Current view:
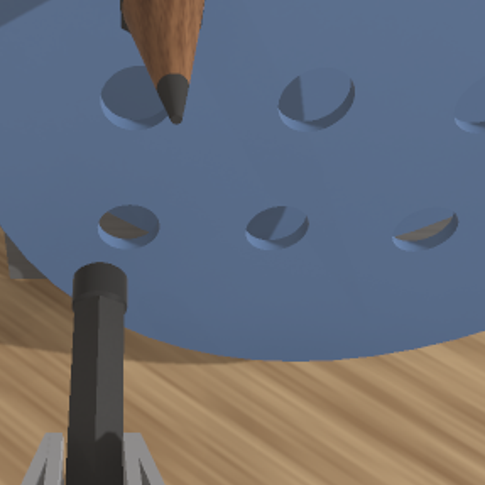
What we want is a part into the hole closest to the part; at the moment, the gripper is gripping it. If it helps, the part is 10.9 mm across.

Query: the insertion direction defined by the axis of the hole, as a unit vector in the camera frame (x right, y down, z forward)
[0.00, -0.79, 0.61]
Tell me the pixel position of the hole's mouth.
[128, 227]
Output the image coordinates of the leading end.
[100, 275]
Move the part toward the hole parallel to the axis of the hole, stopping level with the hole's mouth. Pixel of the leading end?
[99, 232]
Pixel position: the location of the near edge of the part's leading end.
[99, 262]
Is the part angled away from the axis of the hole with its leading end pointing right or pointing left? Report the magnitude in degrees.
Right, 2°
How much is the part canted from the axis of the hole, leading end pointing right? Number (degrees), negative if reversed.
2
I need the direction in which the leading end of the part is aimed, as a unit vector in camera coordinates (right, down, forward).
[0.03, -0.83, 0.56]
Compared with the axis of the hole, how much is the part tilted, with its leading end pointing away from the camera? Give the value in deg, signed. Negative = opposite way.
-4
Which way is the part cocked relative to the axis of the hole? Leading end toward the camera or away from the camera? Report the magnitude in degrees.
Toward, 4°
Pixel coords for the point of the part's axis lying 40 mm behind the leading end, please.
[94, 462]
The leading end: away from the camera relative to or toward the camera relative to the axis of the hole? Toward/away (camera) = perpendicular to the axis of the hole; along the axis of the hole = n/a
Away
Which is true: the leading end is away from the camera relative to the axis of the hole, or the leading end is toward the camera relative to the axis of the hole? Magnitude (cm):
Away, 0.13 cm
